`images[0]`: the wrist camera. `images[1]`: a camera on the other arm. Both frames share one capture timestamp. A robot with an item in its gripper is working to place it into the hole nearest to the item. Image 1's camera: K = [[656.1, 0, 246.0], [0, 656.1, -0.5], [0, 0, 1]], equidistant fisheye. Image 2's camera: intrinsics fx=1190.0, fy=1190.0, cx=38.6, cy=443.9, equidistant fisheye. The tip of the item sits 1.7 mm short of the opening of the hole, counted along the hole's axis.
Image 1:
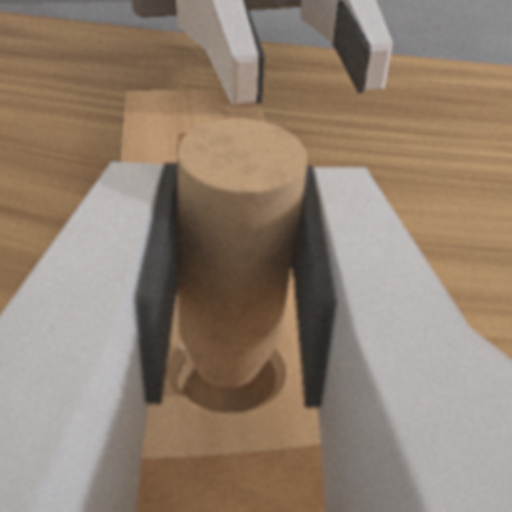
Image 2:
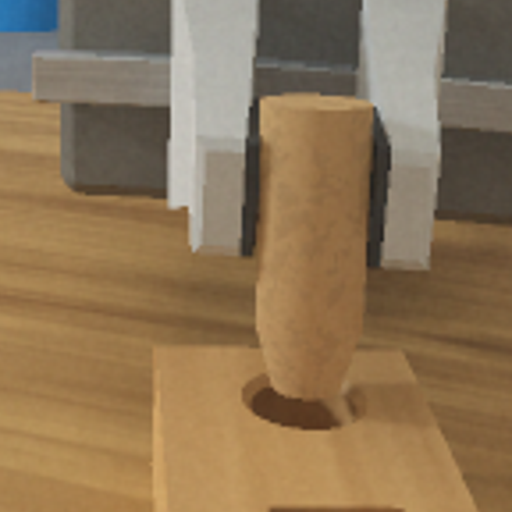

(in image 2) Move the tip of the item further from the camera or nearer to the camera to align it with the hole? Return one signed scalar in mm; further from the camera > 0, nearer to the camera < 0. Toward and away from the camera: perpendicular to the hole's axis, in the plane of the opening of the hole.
-0.1
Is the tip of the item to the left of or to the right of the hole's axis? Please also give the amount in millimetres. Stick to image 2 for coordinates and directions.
0.0 mm
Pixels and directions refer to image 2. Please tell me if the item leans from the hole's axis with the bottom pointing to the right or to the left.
Right
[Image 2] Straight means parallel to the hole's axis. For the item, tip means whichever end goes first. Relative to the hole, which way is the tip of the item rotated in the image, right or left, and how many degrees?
Right, 2 degrees
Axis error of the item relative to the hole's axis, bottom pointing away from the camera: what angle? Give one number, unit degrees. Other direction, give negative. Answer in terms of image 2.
-6
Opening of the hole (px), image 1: [227, 370]
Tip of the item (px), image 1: [227, 362]
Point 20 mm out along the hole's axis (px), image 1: [229, 265]
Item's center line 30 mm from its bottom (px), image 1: [239, 205]
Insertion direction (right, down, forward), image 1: [-0.03, 0.96, 0.26]
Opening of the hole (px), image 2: [304, 398]
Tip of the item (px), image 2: [306, 386]
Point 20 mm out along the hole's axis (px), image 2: [317, 257]
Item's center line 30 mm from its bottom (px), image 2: [315, 161]
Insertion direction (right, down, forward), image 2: [0.02, 0.86, 0.50]
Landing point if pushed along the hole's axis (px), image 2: [304, 398]
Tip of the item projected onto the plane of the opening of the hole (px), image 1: [227, 370]
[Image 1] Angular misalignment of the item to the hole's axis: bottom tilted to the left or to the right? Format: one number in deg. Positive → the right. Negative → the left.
-2
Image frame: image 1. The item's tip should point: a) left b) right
b
